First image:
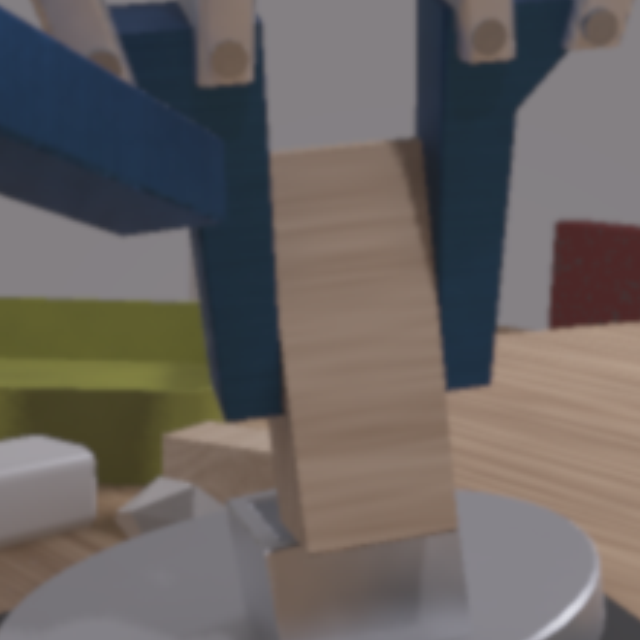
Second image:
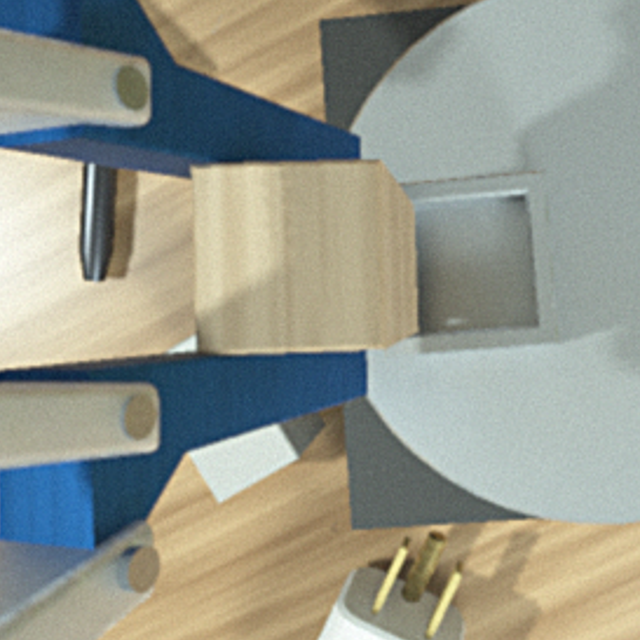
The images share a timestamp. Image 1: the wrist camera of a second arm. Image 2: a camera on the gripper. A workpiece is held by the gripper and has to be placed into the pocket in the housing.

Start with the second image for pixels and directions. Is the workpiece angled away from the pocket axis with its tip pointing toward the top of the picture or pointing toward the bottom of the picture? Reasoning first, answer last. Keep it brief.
Tip at (353, 270)
50 mm back along its center line: (298, 258)
If it were straight, that would be at (268, 239)
The difference has a component of 19.4 px toward the bottom of the picture
At about 7.92 px/mm, that's 19.4 / 7.92 = 2.4 mm
Its rear end leans asin(2.4 / 50) = 3° that way, so its tip points toward the top of the picture
Answer: Up
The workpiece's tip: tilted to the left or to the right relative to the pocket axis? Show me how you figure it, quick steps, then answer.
Tip at (353, 270)
50 mm back along its center line: (298, 258)
If it were straight, that would be at (268, 239)
The difference has a component of 29.6 px to the right
At about 7.8 px/mm, that's 29.6 / 7.8 = 3.8 mm
Its rear end leans asin(3.8 / 50) = 4° that way, so its tip points to the left
Answer: Left
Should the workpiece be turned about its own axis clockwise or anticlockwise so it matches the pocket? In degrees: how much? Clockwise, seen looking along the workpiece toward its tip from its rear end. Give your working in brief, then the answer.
Across its tip, its midline runs from (351, 210) to (355, 330)
Matched to the pocket, that would run from (348, 210) to (357, 330)
So it's rolled about 3° clockwise
Answer: Anticlockwise, 3°
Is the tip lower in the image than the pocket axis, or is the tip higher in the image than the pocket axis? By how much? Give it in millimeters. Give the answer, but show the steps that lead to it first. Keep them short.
Tip at (353, 270), pocket at (464, 264)
Gap along the axis ≈ 1.5 mm
Pushed straight in, it lands at (355, 271)
Its miss has a component of 6.7 px toward the bottom of the picture
Scale that way ≈ 5.51 px/mm
Offset = 6.7 / 5.51 = 1.2 mm
Answer: Lower, 1.2 mm
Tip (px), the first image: (366, 527)
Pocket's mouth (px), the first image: (335, 503)
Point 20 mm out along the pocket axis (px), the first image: (316, 386)
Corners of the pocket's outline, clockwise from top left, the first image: (250, 500), (381, 471), (425, 506), (282, 539)
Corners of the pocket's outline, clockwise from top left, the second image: (394, 204), (525, 193), (535, 324), (403, 334)
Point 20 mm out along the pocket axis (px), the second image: (452, 253)
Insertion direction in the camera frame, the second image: [0.08, 0.07, 0.99]
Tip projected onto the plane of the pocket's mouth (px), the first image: (368, 536)
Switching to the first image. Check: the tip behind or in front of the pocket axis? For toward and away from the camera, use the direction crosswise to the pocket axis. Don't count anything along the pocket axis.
In front
